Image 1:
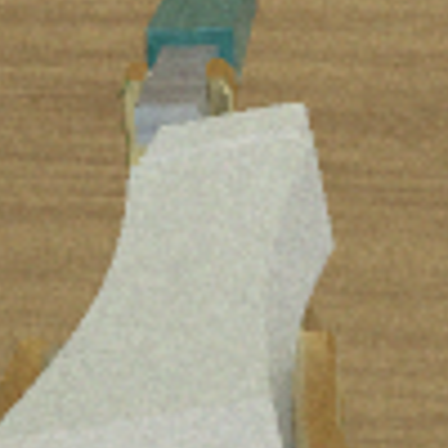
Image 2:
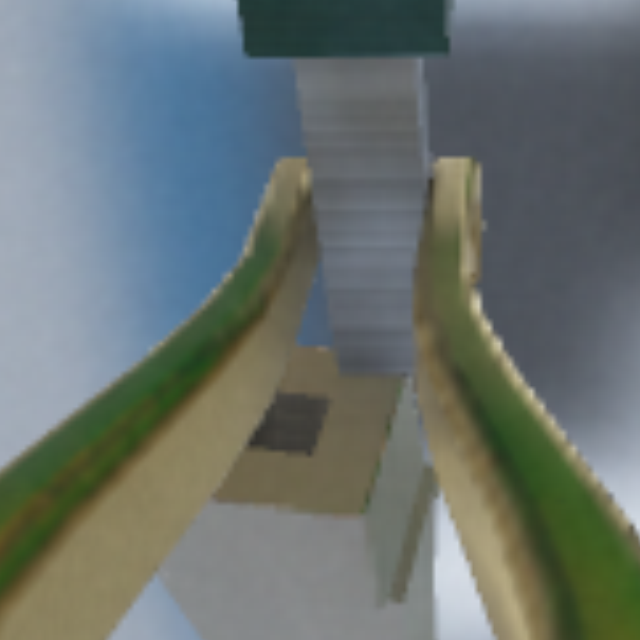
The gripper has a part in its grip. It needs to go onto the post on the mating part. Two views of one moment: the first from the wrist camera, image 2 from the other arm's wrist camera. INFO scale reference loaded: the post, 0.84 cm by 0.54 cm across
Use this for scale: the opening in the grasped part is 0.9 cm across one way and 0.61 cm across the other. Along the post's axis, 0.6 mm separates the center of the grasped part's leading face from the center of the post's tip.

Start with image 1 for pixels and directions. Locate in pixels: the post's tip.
(167, 125)

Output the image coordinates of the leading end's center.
(242, 174)

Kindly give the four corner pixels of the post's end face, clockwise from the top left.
(134, 106), (197, 104), (200, 143), (137, 146)

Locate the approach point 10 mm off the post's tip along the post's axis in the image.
(159, 147)

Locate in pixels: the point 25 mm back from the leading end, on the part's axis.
(223, 237)

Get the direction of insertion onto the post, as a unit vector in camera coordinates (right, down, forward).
[-0.02, -0.46, 0.89]

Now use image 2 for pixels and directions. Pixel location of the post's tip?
(391, 351)

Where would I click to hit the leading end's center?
(269, 419)

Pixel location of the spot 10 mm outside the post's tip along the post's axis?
(400, 427)

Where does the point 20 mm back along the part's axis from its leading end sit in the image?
(307, 556)

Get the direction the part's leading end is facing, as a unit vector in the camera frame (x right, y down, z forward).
[-0.03, -0.70, -0.71]

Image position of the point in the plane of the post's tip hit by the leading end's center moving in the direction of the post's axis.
(268, 414)

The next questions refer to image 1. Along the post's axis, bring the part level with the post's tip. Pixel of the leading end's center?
(242, 173)

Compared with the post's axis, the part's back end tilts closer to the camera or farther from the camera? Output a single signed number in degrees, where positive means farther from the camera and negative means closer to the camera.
-1

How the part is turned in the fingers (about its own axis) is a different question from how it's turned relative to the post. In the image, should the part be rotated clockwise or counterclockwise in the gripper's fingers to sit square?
clockwise

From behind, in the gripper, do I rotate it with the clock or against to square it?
with

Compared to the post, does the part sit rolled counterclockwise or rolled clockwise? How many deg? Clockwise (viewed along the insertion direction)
9° counterclockwise

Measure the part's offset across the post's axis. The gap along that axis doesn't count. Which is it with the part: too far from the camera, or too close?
Too far from the camera, 3.9 mm.

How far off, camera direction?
3.9 mm too far from the camera.

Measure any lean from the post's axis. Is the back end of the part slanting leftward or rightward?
It slants leftward.

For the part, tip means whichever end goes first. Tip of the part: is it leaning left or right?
Right.
